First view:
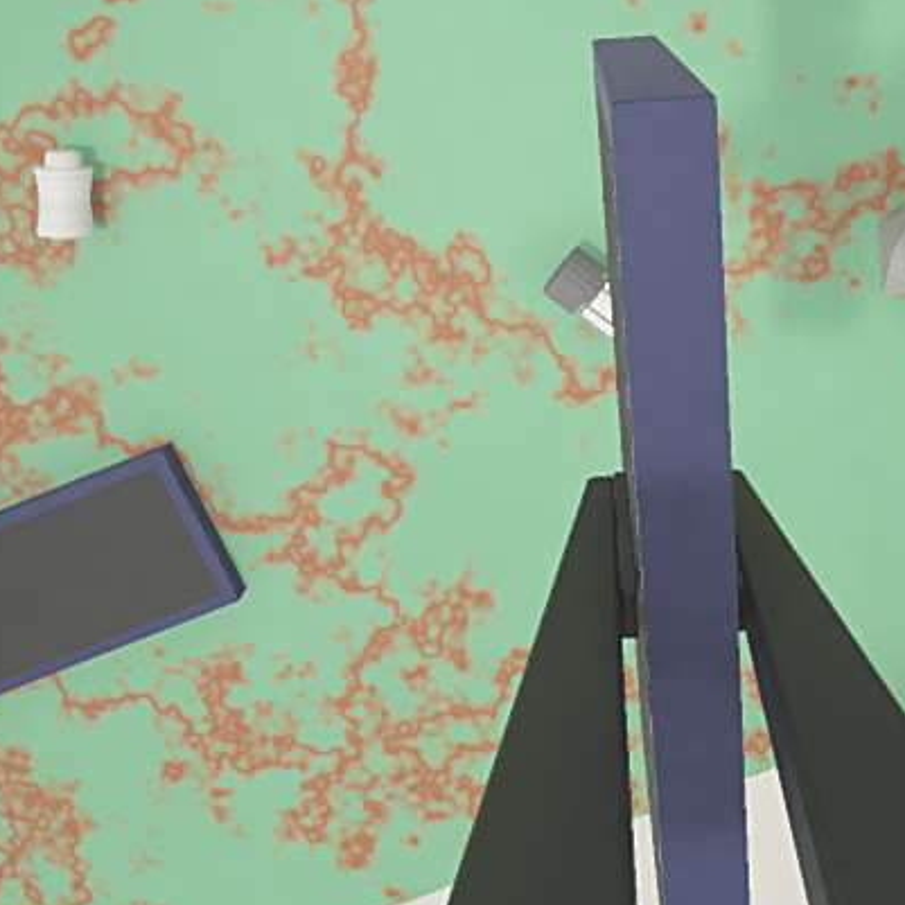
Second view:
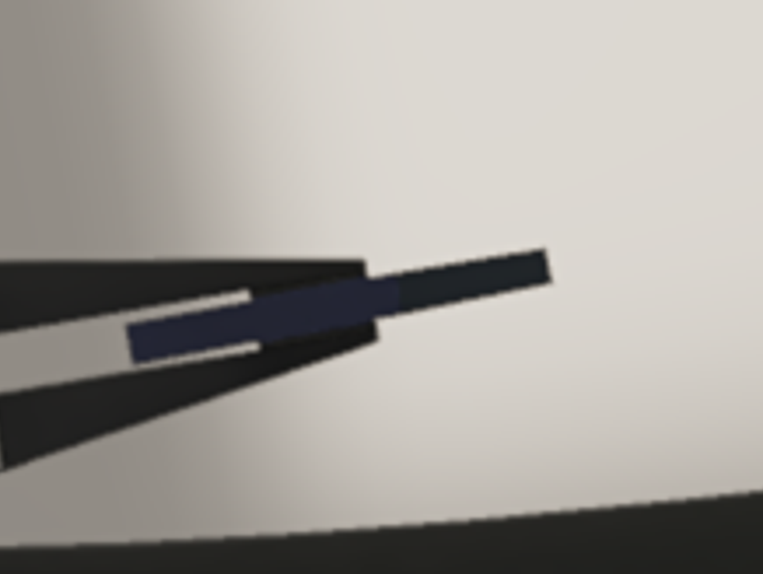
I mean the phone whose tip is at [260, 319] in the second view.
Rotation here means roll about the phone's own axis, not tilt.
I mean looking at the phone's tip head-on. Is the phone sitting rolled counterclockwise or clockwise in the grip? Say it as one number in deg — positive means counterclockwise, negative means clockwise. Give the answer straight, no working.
1

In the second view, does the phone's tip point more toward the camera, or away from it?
toward
